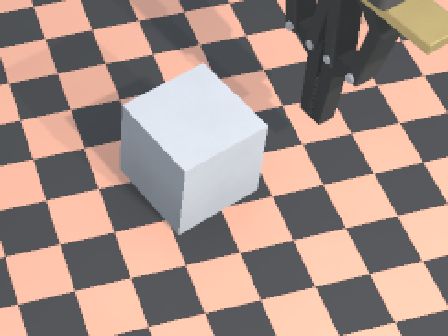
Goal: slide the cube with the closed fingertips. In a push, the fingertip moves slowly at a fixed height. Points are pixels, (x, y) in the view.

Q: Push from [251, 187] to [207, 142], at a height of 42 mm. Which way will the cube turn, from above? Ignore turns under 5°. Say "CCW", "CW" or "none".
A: none
